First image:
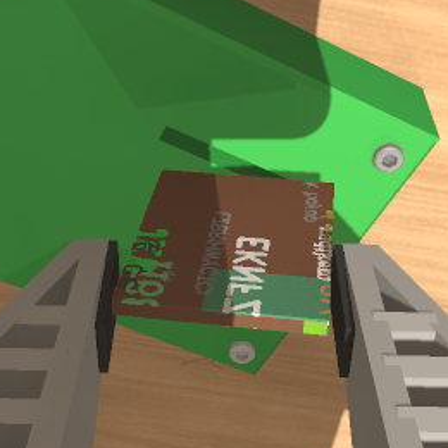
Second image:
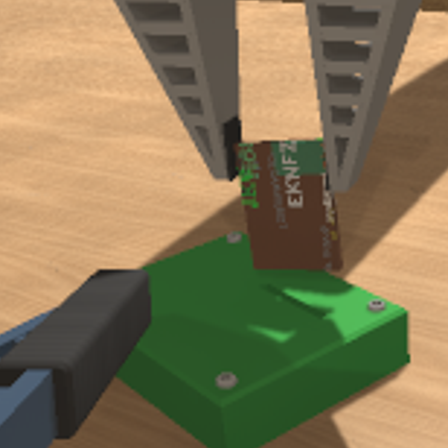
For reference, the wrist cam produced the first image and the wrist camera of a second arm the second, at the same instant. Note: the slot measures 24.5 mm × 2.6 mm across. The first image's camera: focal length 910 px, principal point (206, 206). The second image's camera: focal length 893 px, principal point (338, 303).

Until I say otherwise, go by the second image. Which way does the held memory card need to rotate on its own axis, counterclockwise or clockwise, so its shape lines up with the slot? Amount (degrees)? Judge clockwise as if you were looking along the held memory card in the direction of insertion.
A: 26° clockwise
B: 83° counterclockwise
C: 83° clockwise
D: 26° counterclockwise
A
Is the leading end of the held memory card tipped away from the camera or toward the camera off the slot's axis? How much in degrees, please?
Toward, 9°
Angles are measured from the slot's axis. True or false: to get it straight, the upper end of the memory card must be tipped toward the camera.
True
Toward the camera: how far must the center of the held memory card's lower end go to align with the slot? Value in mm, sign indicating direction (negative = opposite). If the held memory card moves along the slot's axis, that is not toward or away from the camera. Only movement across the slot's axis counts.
1.6
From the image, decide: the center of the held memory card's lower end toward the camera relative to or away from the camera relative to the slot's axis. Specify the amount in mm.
Away, 1.6 mm
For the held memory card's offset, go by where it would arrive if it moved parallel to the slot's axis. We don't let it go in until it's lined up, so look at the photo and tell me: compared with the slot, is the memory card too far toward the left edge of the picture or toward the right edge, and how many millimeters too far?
Toward the right edge, 2.2 mm
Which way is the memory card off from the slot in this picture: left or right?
right
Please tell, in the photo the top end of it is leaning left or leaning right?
left
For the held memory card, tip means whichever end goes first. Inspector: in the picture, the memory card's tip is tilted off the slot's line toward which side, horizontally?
Right
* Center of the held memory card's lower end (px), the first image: (247, 182)
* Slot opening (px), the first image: (237, 165)
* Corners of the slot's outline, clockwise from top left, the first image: (166, 125), (313, 190), (304, 202), (158, 139)
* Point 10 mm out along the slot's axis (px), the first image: (237, 205)
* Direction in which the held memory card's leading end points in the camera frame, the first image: [0.14, -0.49, 0.86]
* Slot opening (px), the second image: (291, 300)
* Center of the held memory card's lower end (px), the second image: (298, 268)
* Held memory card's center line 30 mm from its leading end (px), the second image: (280, 149)
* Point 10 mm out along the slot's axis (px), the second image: (288, 264)
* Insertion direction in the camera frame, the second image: [0.06, 0.88, 0.48]
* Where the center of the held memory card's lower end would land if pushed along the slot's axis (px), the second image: (300, 296)
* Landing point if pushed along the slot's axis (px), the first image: (246, 151)
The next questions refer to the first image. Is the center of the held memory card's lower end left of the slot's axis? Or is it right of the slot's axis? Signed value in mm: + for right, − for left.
1.4
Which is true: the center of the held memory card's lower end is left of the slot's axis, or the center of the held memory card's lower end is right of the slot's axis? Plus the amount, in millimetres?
Right, 1.4 mm
